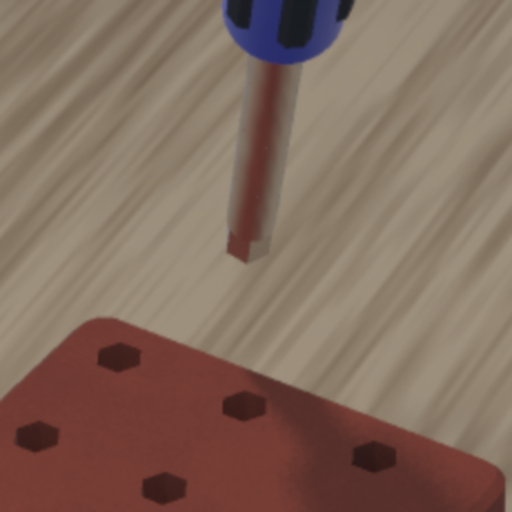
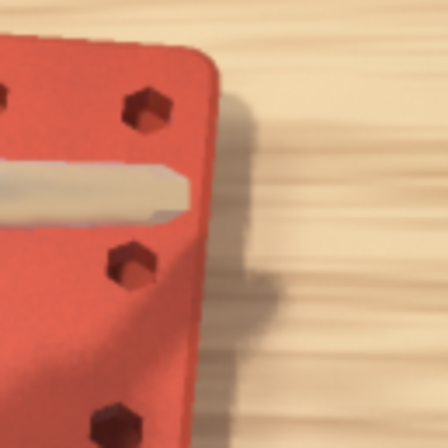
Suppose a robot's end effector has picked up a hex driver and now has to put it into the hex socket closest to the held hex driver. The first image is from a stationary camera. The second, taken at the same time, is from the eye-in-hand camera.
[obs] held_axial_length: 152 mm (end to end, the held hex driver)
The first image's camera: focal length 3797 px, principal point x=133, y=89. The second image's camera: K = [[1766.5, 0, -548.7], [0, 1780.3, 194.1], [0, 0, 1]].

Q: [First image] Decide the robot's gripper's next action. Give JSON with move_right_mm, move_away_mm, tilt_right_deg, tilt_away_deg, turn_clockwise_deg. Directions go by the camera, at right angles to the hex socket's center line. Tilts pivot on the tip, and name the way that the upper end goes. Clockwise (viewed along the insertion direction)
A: {"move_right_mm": -1.0, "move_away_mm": -1.7, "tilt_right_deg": -4, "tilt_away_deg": 32, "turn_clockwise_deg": 1}
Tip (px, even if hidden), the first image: x=247, y=242
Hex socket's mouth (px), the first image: x=244, y=406
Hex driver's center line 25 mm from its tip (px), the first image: x=257, y=180
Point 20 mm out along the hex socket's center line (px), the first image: x=242, y=302
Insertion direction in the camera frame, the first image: [0.04, 0.82, 0.57]
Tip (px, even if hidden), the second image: x=164, y=194
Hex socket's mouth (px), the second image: x=132, y=265
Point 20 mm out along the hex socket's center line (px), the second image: x=141, y=219
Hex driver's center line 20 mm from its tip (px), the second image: x=92, y=194
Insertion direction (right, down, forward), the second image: [0.29, 0.33, 0.90]
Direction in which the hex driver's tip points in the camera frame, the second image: [0.70, 0.00, 0.71]
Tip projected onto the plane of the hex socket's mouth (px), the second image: x=147, y=267
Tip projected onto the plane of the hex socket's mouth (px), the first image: x=251, y=399
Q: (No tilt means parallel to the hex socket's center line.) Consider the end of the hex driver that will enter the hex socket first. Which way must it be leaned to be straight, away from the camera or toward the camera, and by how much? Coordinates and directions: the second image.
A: Toward the camera, 24.6°
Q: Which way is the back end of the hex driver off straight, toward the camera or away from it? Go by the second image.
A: Toward the camera, by 24.6°.
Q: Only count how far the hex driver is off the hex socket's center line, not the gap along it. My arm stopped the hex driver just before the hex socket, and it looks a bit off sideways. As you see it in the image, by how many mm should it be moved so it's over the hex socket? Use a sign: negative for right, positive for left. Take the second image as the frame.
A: +2 mm
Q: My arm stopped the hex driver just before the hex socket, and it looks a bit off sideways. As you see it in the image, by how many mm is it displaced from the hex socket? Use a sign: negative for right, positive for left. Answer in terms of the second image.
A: -2 mm
